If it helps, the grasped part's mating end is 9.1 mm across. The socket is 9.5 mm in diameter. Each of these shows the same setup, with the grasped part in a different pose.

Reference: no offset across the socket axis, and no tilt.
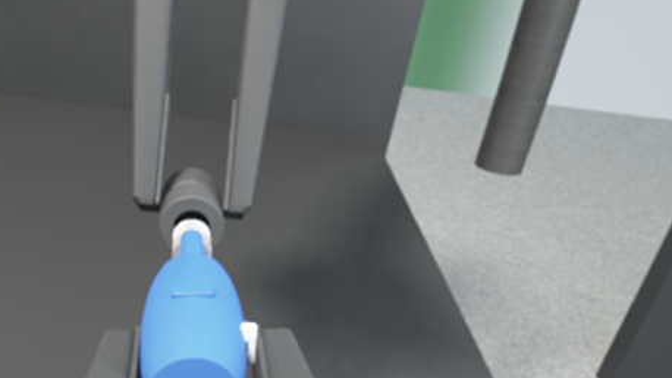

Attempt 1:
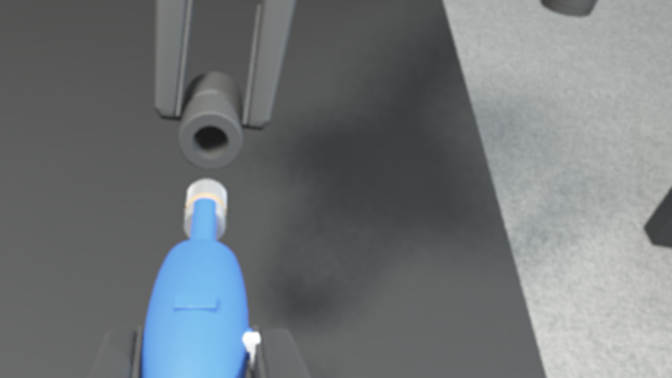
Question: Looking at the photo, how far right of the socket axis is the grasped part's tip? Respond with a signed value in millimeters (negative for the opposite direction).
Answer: 0.0

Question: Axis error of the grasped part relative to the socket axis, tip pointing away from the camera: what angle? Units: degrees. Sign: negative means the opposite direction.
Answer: 0

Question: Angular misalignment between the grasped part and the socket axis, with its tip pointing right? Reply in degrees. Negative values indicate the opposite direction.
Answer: 0

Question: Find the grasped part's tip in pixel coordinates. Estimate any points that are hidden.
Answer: (206, 195)

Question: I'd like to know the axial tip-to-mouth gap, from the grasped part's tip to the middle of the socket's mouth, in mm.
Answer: 24.7 mm

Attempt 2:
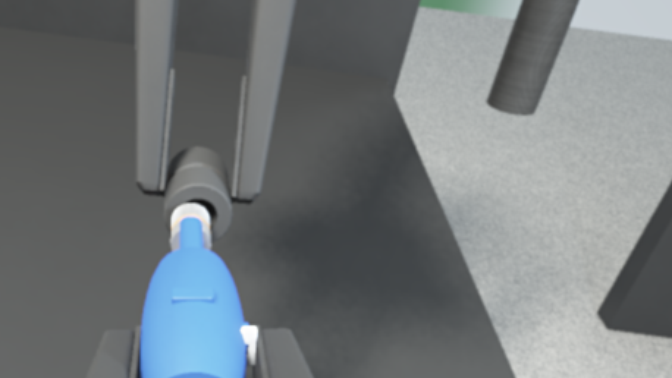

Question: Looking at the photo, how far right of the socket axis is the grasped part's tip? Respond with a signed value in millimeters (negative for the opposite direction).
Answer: -1.8

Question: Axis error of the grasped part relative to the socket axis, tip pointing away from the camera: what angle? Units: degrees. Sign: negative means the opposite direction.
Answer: 0

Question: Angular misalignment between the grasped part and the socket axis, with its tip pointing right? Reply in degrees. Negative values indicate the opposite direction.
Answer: 0

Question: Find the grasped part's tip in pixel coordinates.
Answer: (190, 219)

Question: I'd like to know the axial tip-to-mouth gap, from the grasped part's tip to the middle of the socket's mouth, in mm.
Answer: 0.6 mm

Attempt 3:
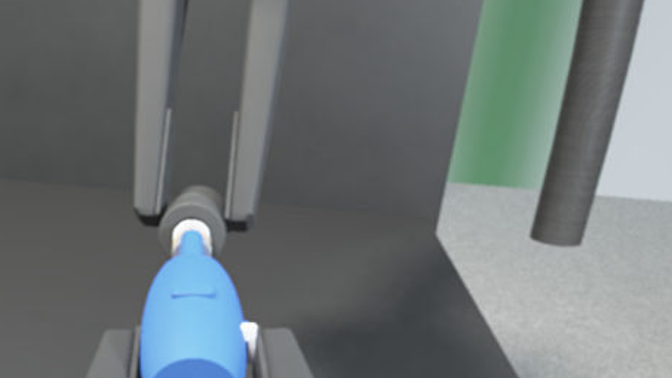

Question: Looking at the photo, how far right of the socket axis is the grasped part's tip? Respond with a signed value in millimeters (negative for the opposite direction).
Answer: 0.1

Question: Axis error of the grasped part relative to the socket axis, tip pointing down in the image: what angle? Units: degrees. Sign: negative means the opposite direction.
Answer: -8

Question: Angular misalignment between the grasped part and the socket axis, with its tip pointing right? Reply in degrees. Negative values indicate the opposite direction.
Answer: -5

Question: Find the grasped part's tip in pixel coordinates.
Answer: (191, 236)

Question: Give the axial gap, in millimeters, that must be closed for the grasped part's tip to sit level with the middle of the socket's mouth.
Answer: Hard to tell from nearly end-on: roughly 0 to 11 mm. A side view would help.

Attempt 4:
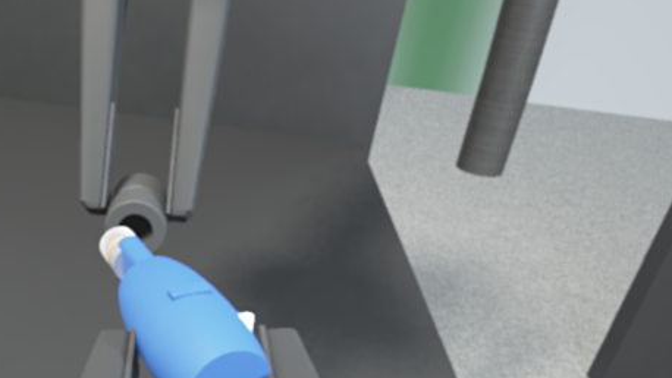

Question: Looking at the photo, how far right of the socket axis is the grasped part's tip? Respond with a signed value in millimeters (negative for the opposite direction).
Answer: -3.6

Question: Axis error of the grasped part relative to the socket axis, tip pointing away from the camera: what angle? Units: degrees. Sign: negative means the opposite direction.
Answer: 6

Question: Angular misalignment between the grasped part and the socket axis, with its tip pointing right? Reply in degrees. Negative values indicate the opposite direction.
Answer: -20

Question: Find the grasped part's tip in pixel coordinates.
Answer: (118, 244)

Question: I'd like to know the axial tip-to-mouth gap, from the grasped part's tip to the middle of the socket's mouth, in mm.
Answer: 17.6 mm

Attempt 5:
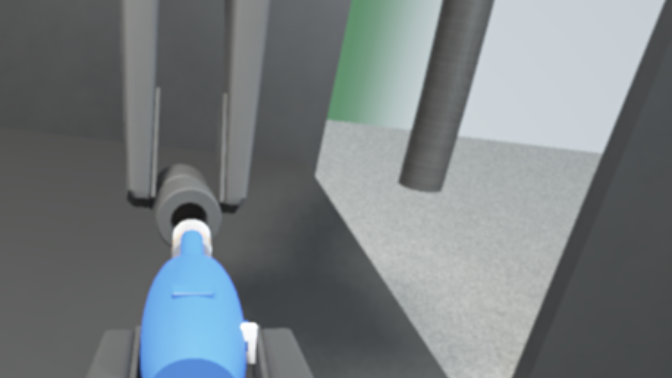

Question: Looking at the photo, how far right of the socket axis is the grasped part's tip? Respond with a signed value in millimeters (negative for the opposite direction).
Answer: -0.8

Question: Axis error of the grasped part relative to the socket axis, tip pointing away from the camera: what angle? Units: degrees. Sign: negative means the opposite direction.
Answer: 0

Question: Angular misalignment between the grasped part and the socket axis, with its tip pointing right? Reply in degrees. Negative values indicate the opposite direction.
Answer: 7

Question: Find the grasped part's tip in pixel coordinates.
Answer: (191, 236)

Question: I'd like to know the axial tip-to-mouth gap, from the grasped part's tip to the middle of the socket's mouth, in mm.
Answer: 5.6 mm

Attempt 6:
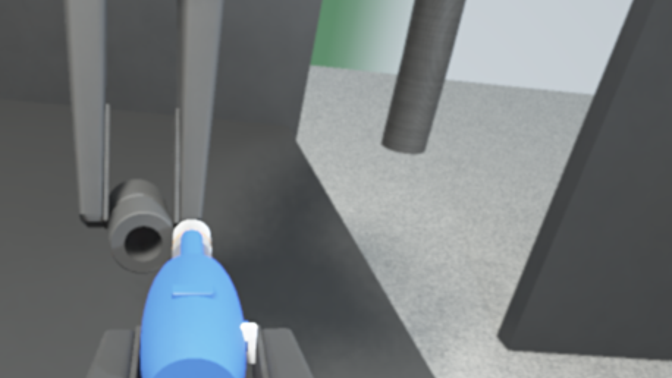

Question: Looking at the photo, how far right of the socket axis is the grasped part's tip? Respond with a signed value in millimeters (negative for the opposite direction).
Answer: 11.9

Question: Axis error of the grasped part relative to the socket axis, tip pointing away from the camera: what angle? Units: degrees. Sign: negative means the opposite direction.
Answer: 3

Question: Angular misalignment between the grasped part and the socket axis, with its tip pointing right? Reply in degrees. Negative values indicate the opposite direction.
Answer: 8

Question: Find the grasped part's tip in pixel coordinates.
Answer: (191, 236)

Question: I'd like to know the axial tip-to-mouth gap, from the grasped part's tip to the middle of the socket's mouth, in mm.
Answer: 0.8 mm

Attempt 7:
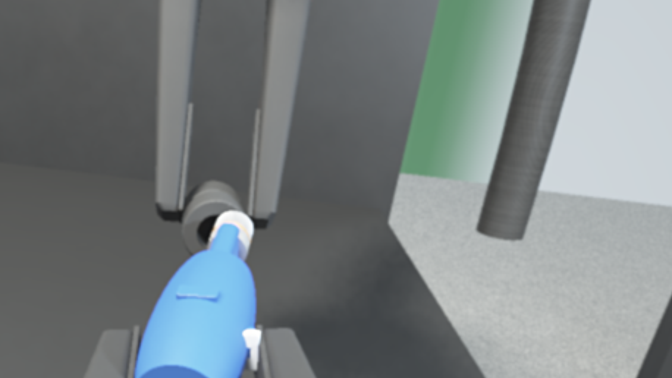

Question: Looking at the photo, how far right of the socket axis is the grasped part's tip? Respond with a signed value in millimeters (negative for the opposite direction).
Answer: 4.8

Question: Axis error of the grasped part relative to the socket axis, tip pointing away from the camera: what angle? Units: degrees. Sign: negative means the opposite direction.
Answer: -8

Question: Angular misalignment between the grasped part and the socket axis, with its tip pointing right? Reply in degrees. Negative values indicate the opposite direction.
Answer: 13

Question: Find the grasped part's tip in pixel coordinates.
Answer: (234, 228)

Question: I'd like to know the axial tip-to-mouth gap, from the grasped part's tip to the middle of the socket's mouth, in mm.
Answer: 3.3 mm
